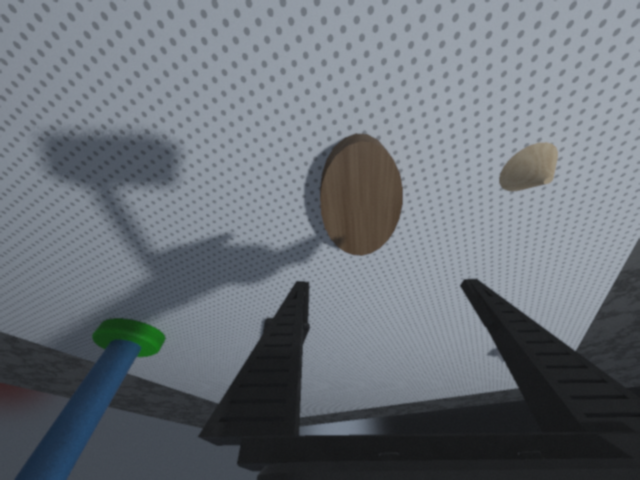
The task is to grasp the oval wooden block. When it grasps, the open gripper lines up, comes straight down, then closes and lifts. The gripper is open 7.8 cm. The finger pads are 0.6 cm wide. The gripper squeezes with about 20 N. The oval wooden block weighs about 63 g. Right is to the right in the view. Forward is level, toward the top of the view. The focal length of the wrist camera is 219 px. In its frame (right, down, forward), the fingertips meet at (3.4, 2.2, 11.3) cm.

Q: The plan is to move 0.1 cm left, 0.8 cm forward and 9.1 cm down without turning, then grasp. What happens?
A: It's held firmly, and lifts cleanly.
